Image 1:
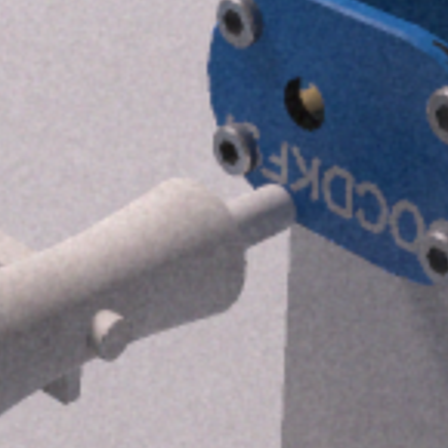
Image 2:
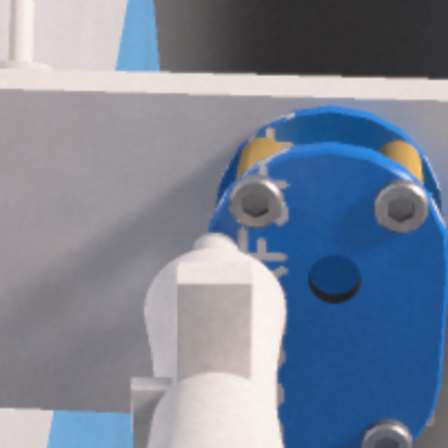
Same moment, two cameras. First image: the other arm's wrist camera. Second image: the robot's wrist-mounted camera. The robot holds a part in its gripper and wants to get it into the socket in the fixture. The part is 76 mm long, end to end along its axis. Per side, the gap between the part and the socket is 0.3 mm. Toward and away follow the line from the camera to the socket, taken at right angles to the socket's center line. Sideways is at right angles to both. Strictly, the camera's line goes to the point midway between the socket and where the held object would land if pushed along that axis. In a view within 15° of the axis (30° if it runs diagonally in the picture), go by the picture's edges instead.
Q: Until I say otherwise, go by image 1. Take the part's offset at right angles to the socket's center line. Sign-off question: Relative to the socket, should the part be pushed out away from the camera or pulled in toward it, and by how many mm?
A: In toward the camera, 10.0 mm

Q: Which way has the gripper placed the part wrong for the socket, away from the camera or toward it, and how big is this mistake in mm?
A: Away from the camera, 10.0 mm.

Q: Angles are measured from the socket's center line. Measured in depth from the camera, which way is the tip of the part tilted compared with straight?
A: Away from the camera

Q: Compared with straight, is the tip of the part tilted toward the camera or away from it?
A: The tip is tilted 6° away from the camera.

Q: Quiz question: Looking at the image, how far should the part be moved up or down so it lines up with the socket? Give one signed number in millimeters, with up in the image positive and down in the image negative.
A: +7.9 mm

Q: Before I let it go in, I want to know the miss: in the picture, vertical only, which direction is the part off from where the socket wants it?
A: Down
